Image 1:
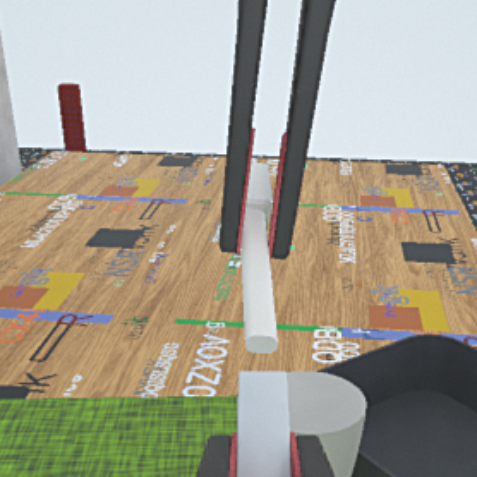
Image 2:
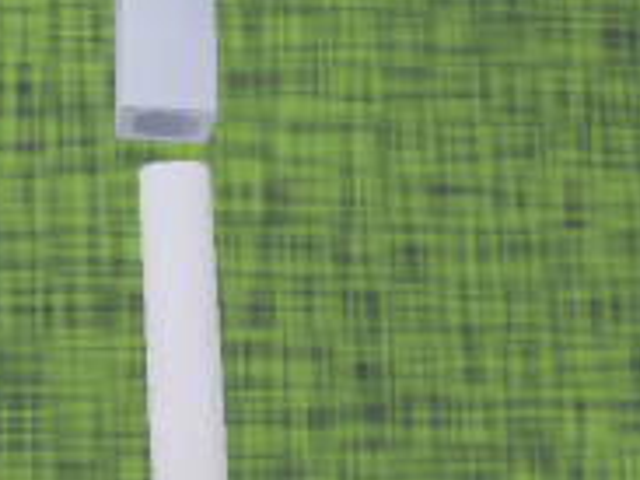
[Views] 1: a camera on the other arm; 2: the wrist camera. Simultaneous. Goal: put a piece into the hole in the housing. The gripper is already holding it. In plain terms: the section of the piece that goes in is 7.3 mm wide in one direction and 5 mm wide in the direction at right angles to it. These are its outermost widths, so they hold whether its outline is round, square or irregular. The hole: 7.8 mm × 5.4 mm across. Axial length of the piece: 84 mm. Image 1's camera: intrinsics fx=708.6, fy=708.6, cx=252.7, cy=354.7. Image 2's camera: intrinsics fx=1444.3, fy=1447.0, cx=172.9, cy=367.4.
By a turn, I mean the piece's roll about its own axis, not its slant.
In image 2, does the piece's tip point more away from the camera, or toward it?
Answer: Away
